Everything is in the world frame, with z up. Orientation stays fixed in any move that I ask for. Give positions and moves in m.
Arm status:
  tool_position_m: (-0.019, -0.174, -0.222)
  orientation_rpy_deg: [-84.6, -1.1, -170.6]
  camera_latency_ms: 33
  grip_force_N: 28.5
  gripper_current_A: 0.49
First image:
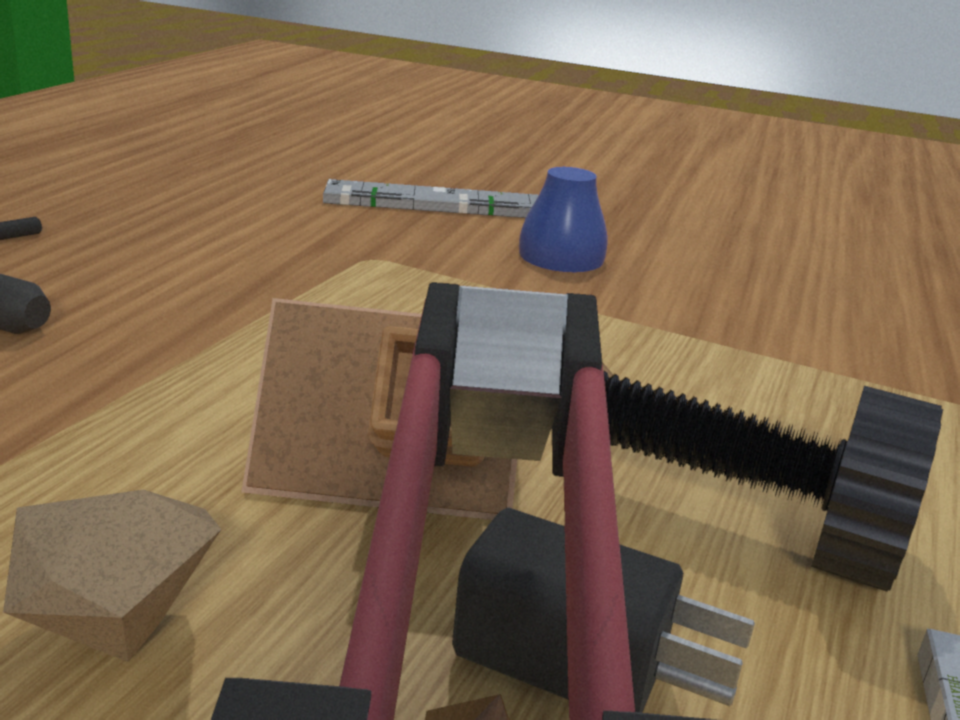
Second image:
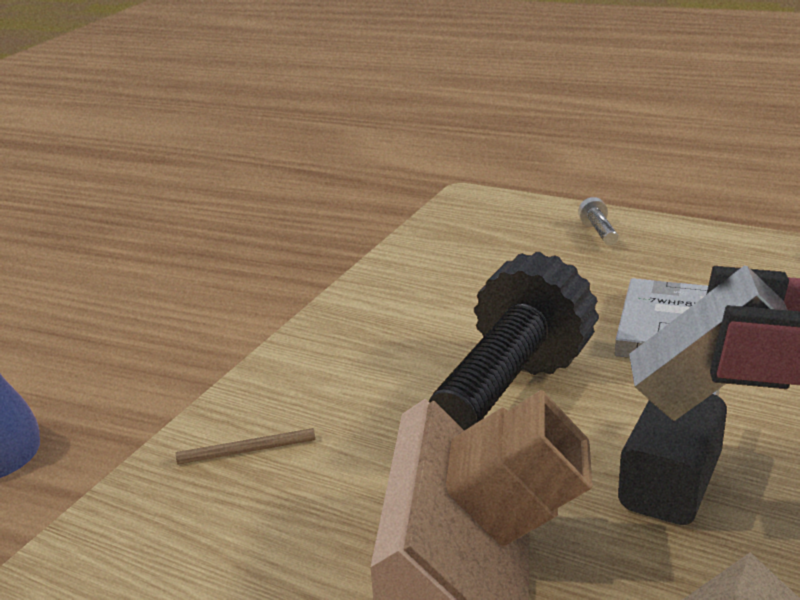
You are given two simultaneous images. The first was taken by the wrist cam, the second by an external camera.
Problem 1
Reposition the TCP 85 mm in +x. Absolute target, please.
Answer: (0.066, -0.174, -0.222)
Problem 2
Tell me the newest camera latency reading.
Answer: 33 ms
